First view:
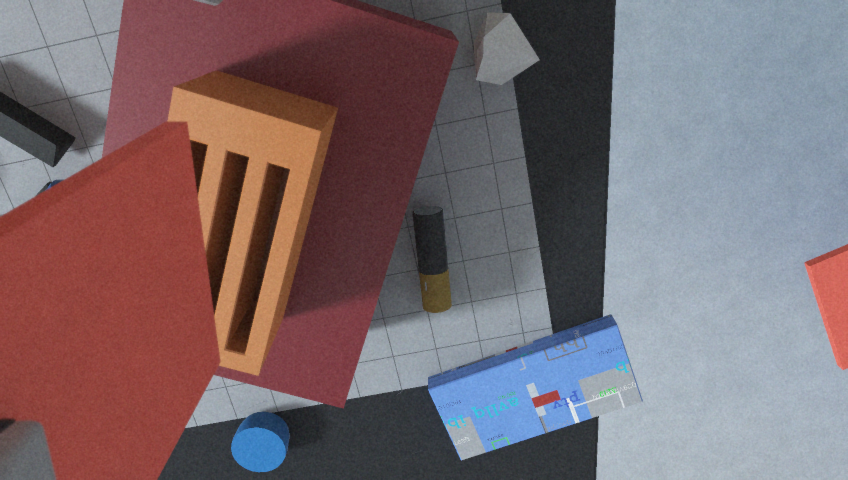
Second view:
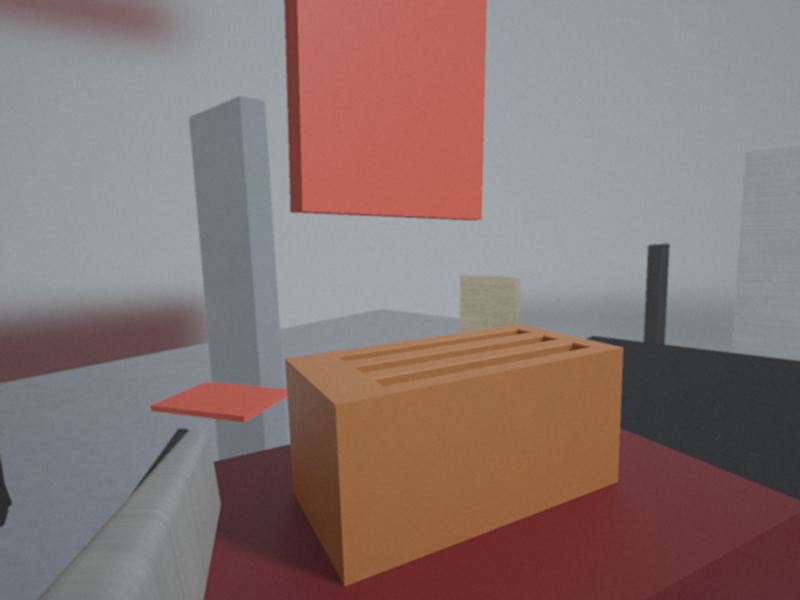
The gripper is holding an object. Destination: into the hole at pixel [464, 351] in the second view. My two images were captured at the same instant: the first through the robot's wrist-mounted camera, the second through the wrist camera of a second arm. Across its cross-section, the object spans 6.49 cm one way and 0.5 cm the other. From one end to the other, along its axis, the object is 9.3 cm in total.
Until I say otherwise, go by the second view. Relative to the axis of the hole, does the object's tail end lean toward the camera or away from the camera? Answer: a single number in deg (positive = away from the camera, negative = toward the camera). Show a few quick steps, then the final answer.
Leading end at (401, 217)
50 mm back along its center line: (402, 16)
If it were straight, that would be at (396, 15)
The difference has a component of 1.2 px away from the camera
At about 1.8 px/mm, that's 1.2 / 1.8 = 0.7 mm
Its tail end leans asin(0.7 / 50) = 1° that way, so its leading end points toward the camera
So: 1
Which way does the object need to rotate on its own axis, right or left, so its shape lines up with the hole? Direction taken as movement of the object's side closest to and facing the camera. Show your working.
Across its leading end, its midline runs from (296, 212) to (475, 220)
Matched to the hole, that would run from (279, 214) to (498, 219)
So it's rolled about 17° right
So: left
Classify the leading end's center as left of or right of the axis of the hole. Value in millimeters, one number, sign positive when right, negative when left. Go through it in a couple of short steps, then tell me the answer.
Leading end at (401, 217), hole at (464, 351)
Gap along the axis ≈ 38.8 mm
Pushed straight in, it lands at (405, 358)
Its miss has a component of 59.1 px left
Scale that way ≈ 3.53 px/mm
Offset = 59.1 / 3.53 = 16.7 mm
So: -16.7
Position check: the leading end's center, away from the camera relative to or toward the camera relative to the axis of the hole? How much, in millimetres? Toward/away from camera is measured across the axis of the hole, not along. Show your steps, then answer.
The second view: leading end at (401, 217), hole at (464, 351)
The first view: leading end at (195, 250), hole at (217, 253)
Let g be the gap along the axis, d the offset away from the second view's camera, and s the offset to the right in the second view
s ≈ -16.8 mm
In the second view it looks 35.6 mm out along the axis: 0.97 g + 0.25 d + 0.02 s = 35.6
In the first view it looks -4.5 mm across the axis (right is positive): 0.99 d - 0.14 s = -4.5
Solving: g = 38.8 mm, d = -6.9 mm
So: 6.9 mm toward
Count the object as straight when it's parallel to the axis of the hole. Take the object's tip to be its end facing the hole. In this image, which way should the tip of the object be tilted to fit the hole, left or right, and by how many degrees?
Right, 2 degrees
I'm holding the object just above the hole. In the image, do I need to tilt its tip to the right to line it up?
Yes
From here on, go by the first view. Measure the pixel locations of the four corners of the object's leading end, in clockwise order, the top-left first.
(165, 121), (187, 121), (220, 361), (202, 361)
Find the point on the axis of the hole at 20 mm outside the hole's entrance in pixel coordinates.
(196, 279)
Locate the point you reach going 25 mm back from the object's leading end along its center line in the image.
(156, 296)
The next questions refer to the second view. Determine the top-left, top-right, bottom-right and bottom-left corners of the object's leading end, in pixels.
(290, 212), (302, 211), (481, 220), (468, 220)
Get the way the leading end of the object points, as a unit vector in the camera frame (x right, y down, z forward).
[0.00, 0.99, 0.13]
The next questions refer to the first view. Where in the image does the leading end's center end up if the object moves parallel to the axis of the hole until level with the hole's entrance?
(236, 203)
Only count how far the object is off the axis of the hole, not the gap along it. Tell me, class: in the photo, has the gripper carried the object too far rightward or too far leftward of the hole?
It has carried it too far rightward.
